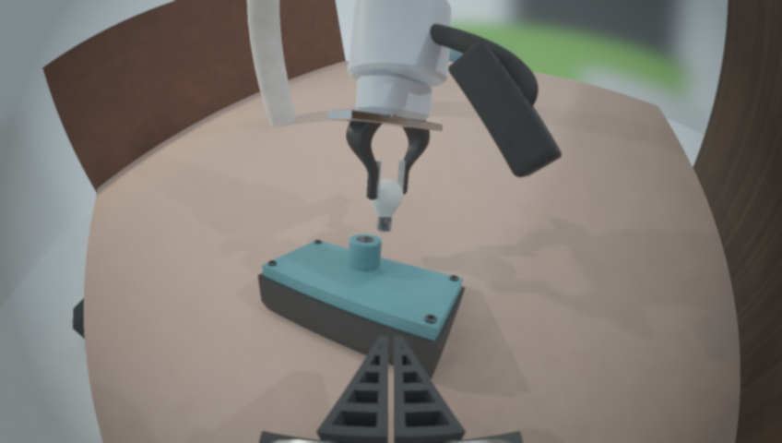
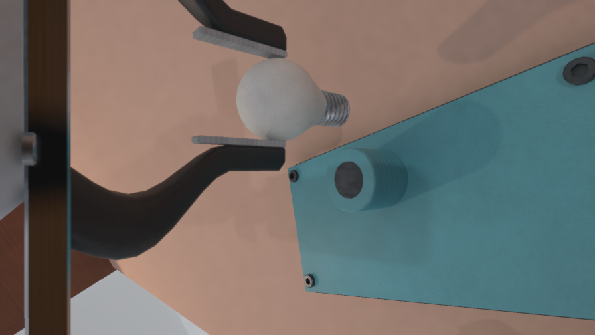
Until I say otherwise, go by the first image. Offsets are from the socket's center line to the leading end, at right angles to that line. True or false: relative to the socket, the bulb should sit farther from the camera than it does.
False
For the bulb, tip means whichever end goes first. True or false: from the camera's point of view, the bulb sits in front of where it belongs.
False
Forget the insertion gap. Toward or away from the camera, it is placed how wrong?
Too far away from the camera
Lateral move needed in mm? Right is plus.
-12.8 mm
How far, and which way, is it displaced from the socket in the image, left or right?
12.8 mm right
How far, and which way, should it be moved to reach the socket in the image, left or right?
12.8 mm left
